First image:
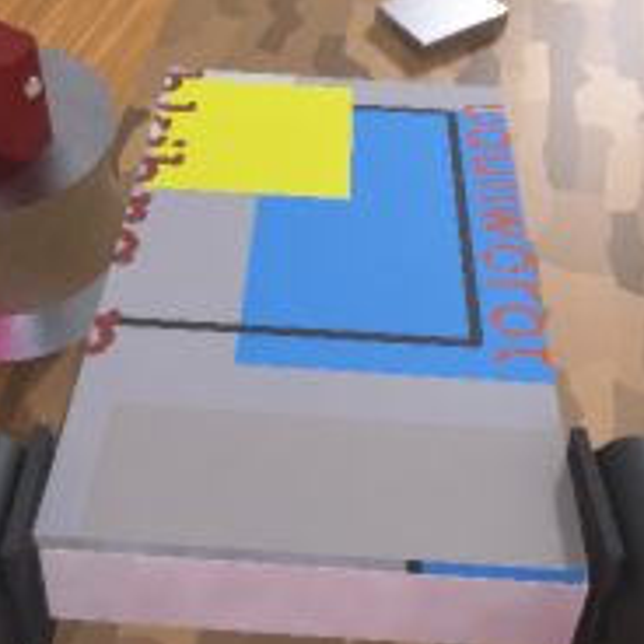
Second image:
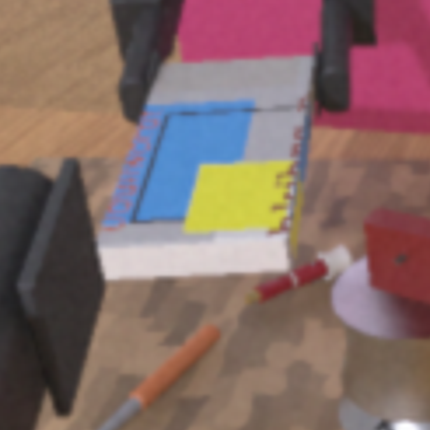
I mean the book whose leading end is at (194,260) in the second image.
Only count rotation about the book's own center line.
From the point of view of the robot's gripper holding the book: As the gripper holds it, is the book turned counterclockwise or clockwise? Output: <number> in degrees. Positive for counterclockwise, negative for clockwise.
-2
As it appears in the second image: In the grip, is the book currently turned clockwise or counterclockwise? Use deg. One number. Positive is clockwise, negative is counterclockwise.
-2
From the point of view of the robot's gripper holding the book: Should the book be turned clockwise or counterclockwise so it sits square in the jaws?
Counterclockwise
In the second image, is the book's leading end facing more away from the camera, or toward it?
Toward
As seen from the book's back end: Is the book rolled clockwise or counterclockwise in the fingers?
Clockwise
